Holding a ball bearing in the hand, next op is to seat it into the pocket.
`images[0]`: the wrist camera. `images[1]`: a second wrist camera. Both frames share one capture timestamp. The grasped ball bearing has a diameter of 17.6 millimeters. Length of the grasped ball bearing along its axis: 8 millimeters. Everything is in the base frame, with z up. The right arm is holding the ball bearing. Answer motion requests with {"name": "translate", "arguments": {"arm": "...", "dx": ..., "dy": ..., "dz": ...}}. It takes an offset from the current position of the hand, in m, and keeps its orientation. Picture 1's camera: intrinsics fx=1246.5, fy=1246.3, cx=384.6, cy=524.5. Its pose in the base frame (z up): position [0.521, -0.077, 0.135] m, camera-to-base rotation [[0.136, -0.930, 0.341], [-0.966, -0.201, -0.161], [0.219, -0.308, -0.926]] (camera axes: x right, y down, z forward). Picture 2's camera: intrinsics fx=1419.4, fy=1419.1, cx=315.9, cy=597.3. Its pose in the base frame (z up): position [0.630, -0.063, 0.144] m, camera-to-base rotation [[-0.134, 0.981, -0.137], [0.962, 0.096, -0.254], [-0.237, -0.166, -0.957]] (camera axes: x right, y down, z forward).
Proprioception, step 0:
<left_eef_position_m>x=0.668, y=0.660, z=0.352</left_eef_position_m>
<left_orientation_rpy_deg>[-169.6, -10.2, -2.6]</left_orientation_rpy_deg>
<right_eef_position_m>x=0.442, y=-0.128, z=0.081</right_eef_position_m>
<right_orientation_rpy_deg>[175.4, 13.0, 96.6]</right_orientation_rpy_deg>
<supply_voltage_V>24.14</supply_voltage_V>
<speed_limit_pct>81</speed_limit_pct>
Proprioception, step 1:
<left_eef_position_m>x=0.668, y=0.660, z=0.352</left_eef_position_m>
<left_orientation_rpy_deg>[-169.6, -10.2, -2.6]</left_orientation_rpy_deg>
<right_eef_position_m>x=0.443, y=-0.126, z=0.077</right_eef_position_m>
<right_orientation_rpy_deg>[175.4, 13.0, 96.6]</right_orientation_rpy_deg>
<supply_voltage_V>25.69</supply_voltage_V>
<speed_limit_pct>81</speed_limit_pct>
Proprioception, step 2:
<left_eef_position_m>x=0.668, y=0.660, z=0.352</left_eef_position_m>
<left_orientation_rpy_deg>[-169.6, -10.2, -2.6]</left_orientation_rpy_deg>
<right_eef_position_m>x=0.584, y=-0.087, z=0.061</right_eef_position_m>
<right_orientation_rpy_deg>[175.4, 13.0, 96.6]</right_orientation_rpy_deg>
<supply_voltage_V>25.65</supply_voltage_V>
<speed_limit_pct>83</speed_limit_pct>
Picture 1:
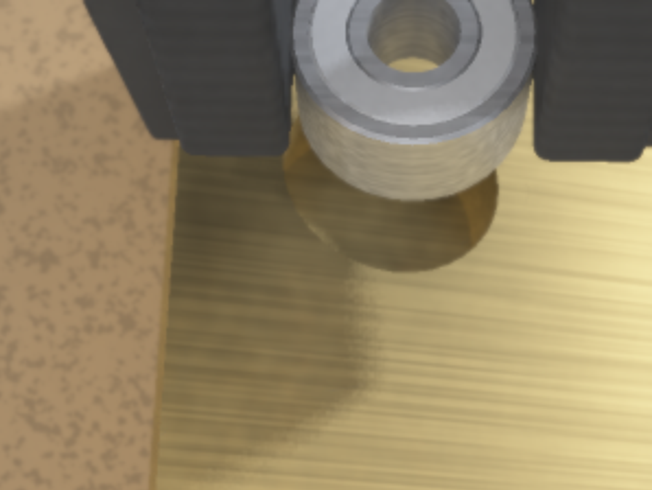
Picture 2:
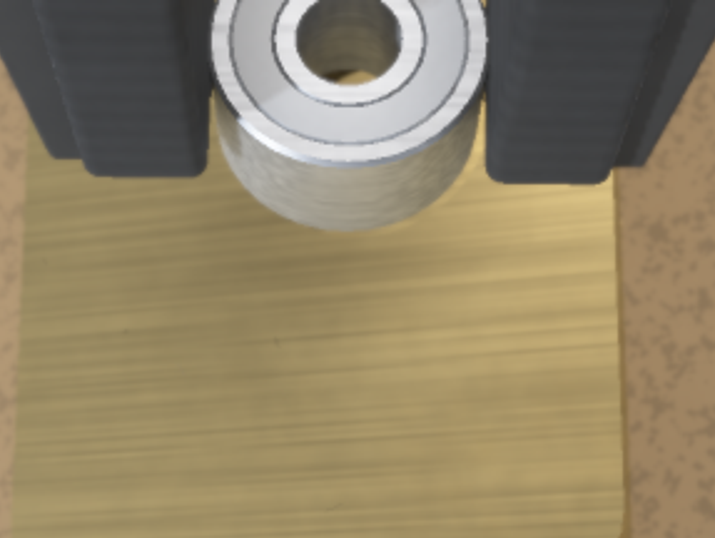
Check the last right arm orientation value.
[175.4, 13.0, 96.6]
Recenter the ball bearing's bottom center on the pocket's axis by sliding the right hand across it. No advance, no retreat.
{"name": "translate", "arguments": {"arm": "right", "dx": -0.003, "dy": 0.000, "dz": 0.000}}
